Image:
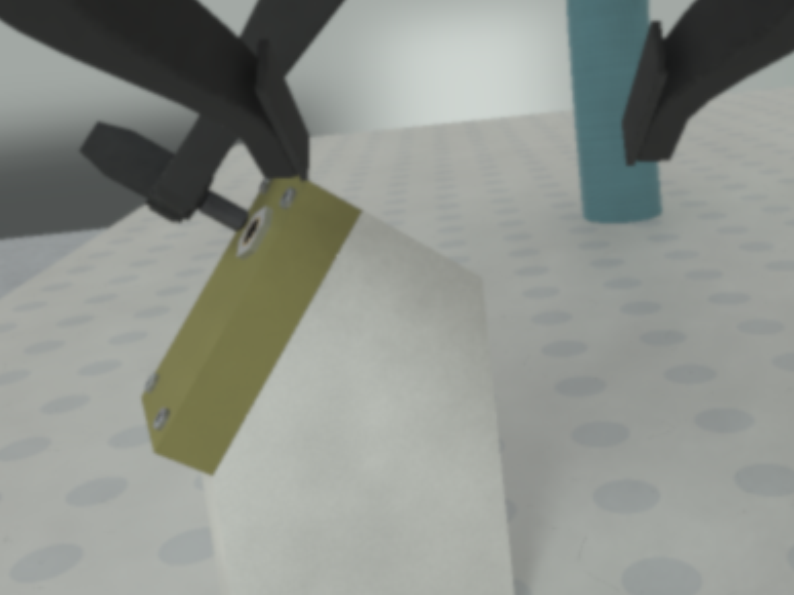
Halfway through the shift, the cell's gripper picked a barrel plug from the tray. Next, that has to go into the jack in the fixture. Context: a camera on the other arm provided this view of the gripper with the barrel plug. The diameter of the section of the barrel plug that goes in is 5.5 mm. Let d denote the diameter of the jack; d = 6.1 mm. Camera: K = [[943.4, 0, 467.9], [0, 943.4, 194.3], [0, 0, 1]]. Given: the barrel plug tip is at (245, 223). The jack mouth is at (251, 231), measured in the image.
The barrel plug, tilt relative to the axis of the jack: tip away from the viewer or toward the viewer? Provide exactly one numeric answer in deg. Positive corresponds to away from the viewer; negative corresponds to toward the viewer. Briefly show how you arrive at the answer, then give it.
If it were straight, the barrel plug would be seen about 77° from end-on
It's seen about 81° from end-on
Its tail end leans 81 - 77 = 4° away from the viewer, so its tip points toward the viewer
=> -4

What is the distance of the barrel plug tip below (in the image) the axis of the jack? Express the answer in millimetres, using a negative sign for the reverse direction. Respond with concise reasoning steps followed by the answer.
Tip at (245, 223), jack at (251, 231)
Gap along the axis ≈ 2.2 mm
Pushed straight in, it lands at (253, 227)
Its miss has a component of 4.3 px toward the top of the picture
Scale that way ≈ 4.5 px/mm
Offset = 4.3 / 4.5 = 1.0 mm
=> -1.0

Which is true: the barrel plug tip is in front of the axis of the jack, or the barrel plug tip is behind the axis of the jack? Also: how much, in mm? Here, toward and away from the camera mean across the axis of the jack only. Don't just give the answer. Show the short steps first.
Tip at (245, 223), jack at (251, 231)
Gap along the axis ≈ 2.2 mm
Pushed straight in, it lands at (253, 227)
Its miss has a component of 0.1 px toward the viewer
Scale that way ≈ 1.07 px/mm
Offset = 0.1 / 1.07 = 0.1 mm
=> in front, 0.1 mm
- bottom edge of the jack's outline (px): (244, 243)
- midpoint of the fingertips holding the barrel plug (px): (165, 210)
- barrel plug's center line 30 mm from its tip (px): (121, 154)
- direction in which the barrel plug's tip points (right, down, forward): [0.80, 0.50, 0.33]
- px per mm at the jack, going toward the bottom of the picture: 4.5
